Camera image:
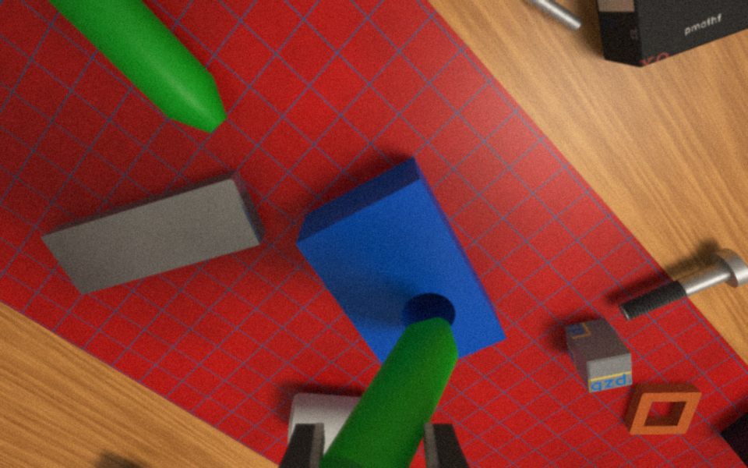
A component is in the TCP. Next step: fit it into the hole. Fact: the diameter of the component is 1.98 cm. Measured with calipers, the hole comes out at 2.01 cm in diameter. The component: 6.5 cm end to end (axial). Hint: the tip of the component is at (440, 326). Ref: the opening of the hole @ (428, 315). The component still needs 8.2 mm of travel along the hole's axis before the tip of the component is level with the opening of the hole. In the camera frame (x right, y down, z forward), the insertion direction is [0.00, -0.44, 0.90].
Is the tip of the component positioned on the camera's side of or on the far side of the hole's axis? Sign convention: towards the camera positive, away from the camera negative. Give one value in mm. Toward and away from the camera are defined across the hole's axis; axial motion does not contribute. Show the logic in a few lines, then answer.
Tip at (440, 326), hole at (428, 315)
Gap along the axis ≈ 8.2 mm
Pushed straight in, it lands at (437, 312)
Its miss has a component of 1.5 px towards the camera
Scale that way ≈ 2.2 px/mm
Offset = 1.5 / 2.2 = 0.7 mm
=> 0.7
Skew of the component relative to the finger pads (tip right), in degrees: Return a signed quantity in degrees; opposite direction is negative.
26
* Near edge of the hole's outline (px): (423, 293)
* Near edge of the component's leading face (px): (438, 317)
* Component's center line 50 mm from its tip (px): (380, 436)
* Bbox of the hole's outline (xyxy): [401, 293, 455, 337]
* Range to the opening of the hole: 17.1 cm
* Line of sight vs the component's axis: 41°
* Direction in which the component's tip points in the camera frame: [0.43, -0.42, 0.80]
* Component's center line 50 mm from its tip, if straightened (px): (466, 450)
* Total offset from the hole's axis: 3.6 mm
